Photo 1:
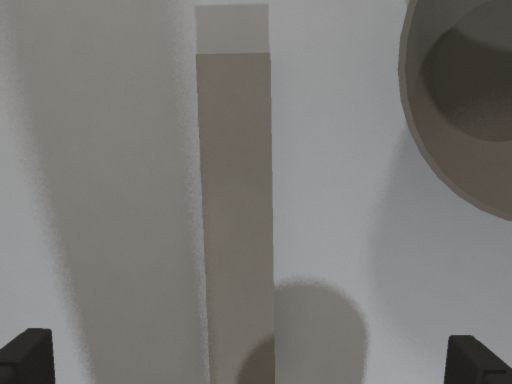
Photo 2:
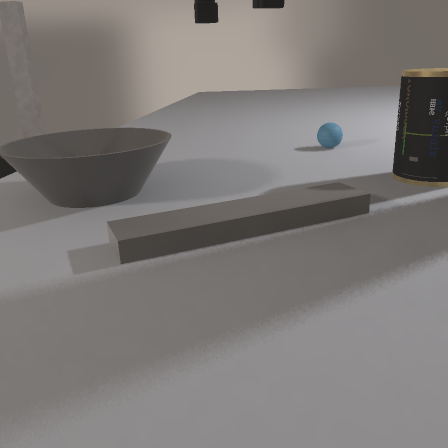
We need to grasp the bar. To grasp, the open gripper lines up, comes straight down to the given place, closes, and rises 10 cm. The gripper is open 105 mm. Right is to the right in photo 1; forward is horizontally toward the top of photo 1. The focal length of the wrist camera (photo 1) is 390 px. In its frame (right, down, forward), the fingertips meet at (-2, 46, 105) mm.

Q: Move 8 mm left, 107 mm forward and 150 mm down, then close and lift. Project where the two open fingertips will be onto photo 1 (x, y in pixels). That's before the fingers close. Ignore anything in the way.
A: (152, 49) and (326, 53)

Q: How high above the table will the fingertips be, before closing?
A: 7 mm

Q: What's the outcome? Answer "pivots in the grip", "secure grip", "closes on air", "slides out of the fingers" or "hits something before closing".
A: secure grip
